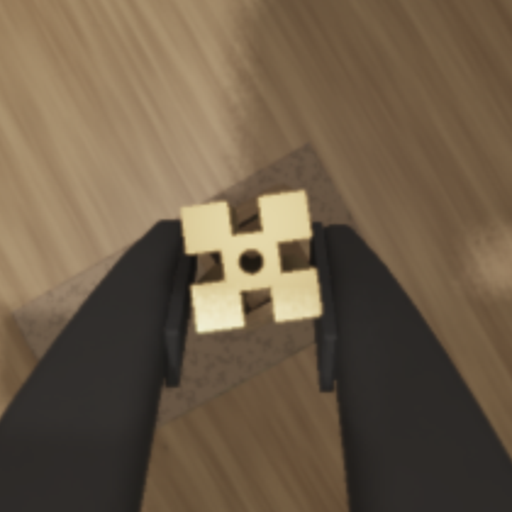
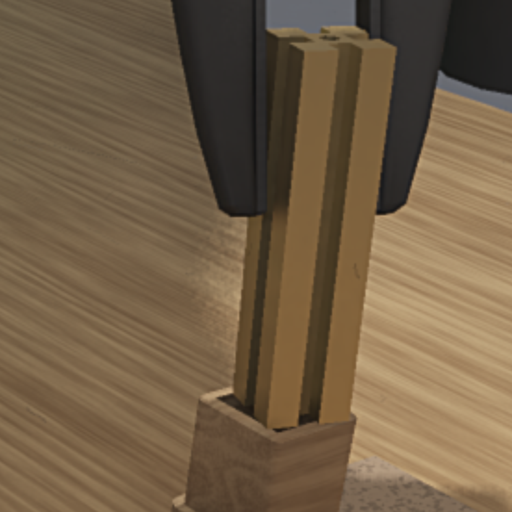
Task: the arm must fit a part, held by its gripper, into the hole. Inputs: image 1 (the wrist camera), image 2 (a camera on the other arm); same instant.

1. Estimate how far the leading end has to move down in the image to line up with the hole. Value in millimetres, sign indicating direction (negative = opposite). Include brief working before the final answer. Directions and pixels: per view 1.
Leading end at (252, 248), hole at (260, 259)
Gap along the axis ≈ 0.7 mm
Pushed straight in, it lands at (252, 248)
Its miss has a component of 10.3 px up in the image
Scale that way ≈ 5.44 px/mm
Offset = 10.3 / 5.44 = 1.9 mm
=> 1.9
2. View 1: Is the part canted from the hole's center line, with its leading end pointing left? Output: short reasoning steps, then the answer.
Leading end at (252, 248)
50 mm back along its center line: (251, 258)
If it were straight, that would be at (231, 250)
The difference has a component of 20.0 px right
At about 7.58 px/mm, that's 20.0 / 7.58 = 2.6 mm
Its rear end leans asin(2.6 / 50) = 3° that way, so its leading end points left
=> yes
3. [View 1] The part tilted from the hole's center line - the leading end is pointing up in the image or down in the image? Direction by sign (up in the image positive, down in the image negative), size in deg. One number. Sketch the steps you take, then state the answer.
Leading end at (252, 248)
50 mm back along its center line: (251, 258)
If it were straight, that would be at (231, 250)
The difference has a component of 7.4 px down in the image
At about 7.59 px/mm, that's 7.4 / 7.59 = 1.0 mm
Its rear end leans asin(1.0 / 50) = 1° that way, so its leading end points up in the image
=> 1
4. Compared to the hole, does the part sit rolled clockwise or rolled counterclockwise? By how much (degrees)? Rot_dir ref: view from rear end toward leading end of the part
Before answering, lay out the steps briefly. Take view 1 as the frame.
Across its leading end, its midline runs from (211, 254) to (293, 243)
Matched to the hole, that would run from (216, 268) to (288, 228)
So it's rolled about 22° clockwise
=> clockwise, 22 degrees
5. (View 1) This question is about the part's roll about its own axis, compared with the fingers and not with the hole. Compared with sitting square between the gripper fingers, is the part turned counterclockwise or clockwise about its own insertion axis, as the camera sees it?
Counterclockwise
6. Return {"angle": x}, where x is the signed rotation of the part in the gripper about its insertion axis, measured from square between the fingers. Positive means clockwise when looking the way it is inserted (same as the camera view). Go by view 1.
{"angle": -10}
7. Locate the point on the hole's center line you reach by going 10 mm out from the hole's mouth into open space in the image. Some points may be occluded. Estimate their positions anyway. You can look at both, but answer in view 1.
(257, 260)
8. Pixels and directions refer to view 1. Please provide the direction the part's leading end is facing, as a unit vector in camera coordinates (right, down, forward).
[0.00, 0.03, 1.00]
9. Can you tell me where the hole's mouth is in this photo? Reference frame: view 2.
(277, 405)
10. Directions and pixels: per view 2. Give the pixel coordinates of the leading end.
(289, 406)
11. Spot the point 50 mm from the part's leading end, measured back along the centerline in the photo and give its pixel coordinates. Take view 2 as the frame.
(321, 113)
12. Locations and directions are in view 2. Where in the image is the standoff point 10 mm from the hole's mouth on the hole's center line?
(286, 351)
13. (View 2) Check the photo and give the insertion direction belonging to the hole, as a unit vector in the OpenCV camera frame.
[-0.08, 0.86, 0.50]
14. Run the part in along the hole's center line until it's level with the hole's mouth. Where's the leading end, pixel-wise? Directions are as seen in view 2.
(289, 410)
